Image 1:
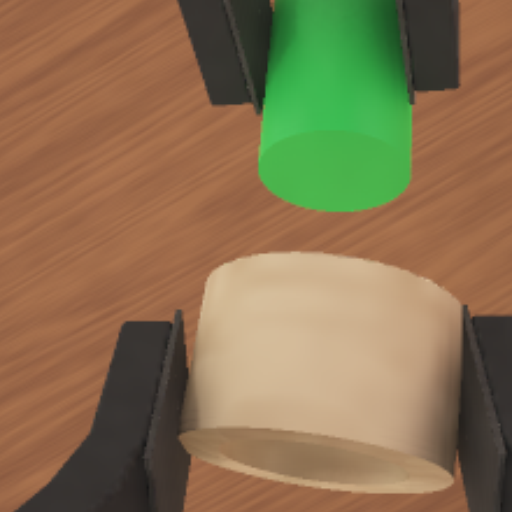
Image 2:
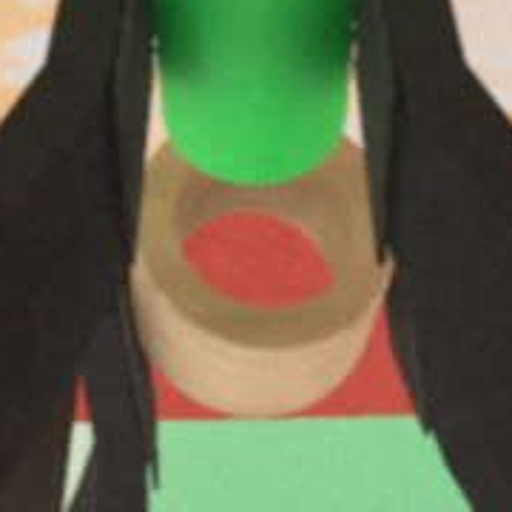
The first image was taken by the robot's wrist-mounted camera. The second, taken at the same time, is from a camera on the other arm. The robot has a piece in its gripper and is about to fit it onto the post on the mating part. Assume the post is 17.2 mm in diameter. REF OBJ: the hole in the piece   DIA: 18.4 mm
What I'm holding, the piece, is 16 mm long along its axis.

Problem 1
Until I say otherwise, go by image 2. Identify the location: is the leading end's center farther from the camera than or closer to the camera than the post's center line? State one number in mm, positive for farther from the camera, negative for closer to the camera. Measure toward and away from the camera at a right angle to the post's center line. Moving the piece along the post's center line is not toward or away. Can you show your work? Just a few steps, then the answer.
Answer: Image 2: leading end at x=265, y=216, post at x=254, y=102
Image 1: leading end at x=334, y=302, post at x=334, y=173
Let g be the gap along the axis, d the offset away from image 2's camera, and s the offset to the right in image 2
s ≈ 1.0 mm
In image 2 it looks 11.1 mm out along the axis: 0.6 g - 0.8 d + 0.01 s = 11.1
In image 1 it looks 13.2 mm out along the axis: 0.85 g + 0.52 d - 0.1 s = 13.2
Solving: g = 16.5 mm, d = -1.5 mm
Answer: -1.5

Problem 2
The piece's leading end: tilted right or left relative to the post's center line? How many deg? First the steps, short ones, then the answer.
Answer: Leading end at x=265, y=216
10 mm back along its center line: x=256, y=262
If it were straight, that would be at x=265, y=269
The difference has a component of 8.8 px left
At about 9.5 px/mm, that's 8.8 / 9.5 = 0.9 mm
Its tail end leans asin(0.9 / 10) = 5° that way, so its leading end points right
Answer: right, 5°

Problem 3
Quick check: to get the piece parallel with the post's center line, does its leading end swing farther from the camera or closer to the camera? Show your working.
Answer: Leading end at x=265, y=216
10 mm back along its center line: x=256, y=262
If it were straight, that would be at x=265, y=269
The difference has a component of 6.1 px farther from the camera
At about 8.78 px/mm, that's 6.1 / 8.78 = 0.7 mm
Its tail end leans asin(0.7 / 10) = 4° that way, so its leading end points closer to the camera
Answer: farther

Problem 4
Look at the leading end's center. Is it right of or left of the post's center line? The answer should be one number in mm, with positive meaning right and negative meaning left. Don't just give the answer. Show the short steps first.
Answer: Leading end at x=265, y=216, post at x=254, y=102
Gap along the axis ≈ 16.6 mm
Pushed straight on, it lands at x=265, y=116
Its miss has a component of 11.3 px right
Scale that way ≈ 10.96 px/mm
Offset = 11.3 / 10.96 = 1.0 mm
Answer: 1.0
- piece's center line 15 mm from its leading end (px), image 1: x=315, y=449
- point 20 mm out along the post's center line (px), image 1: x=325, y=339
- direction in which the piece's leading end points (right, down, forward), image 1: [0.15, -0.90, 0.42]
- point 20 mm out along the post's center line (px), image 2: x=255, y=222
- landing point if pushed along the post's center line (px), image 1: x=341, y=166

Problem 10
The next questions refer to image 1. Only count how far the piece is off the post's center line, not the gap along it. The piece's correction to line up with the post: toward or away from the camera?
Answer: Away

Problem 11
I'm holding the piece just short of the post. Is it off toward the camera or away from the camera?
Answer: It's off toward the camera.
